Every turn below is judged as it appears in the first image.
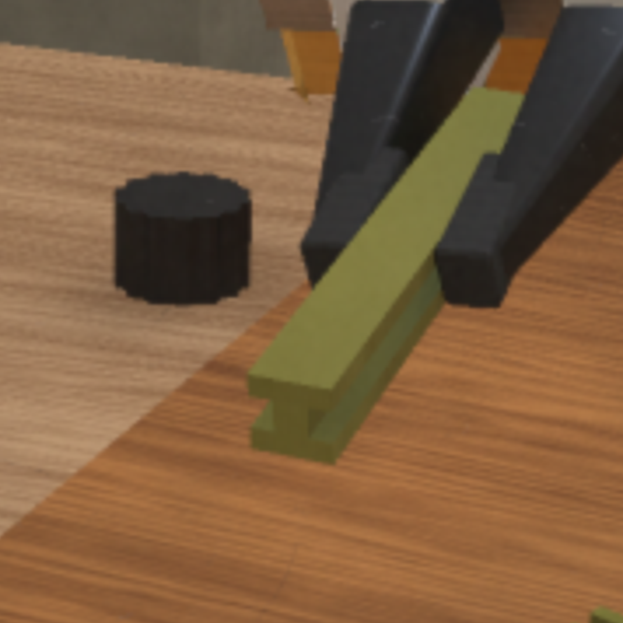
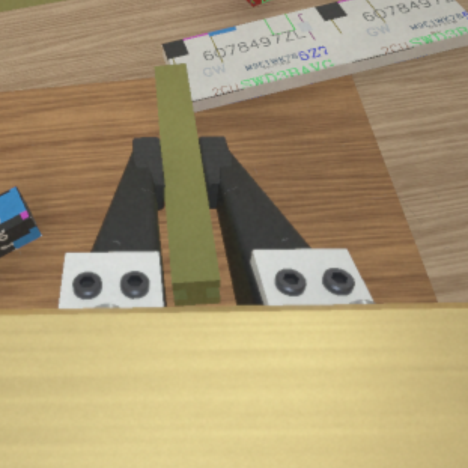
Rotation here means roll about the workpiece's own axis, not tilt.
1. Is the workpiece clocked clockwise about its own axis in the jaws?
Yes
